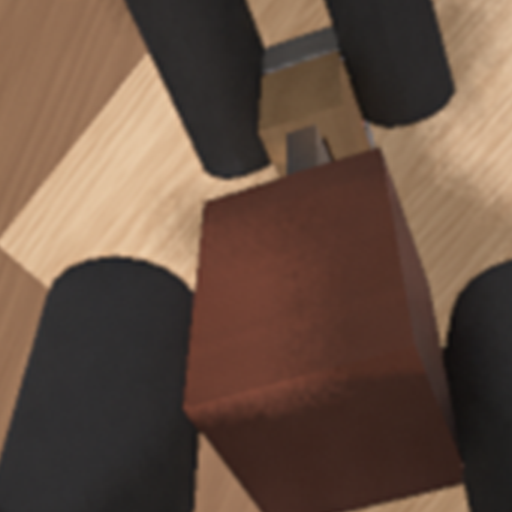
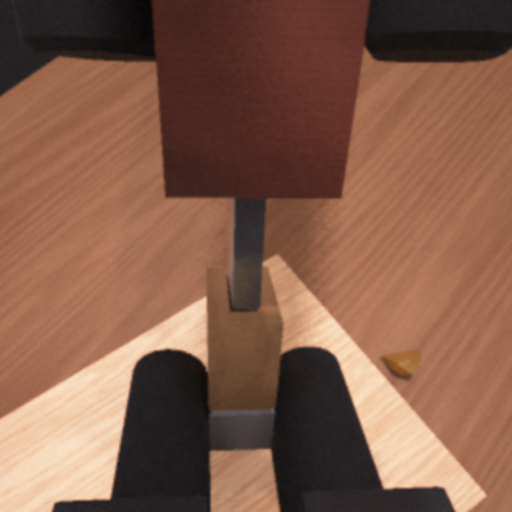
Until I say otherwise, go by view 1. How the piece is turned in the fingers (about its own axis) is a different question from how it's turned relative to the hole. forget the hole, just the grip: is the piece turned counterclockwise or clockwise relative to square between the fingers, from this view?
counterclockwise
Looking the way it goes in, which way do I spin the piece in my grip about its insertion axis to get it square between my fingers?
Clockwise
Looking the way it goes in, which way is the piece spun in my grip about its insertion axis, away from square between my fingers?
Counterclockwise
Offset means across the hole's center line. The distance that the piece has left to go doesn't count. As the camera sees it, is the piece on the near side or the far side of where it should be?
the near side
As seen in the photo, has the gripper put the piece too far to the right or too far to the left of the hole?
It has put it too far to the left.
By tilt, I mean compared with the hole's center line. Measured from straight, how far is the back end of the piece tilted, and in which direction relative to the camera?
4°, away from the camera
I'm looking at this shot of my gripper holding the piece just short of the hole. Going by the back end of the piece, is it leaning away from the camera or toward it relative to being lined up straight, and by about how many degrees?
Away from the camera, 4°
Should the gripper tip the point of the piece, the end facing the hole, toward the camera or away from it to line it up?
Away from it
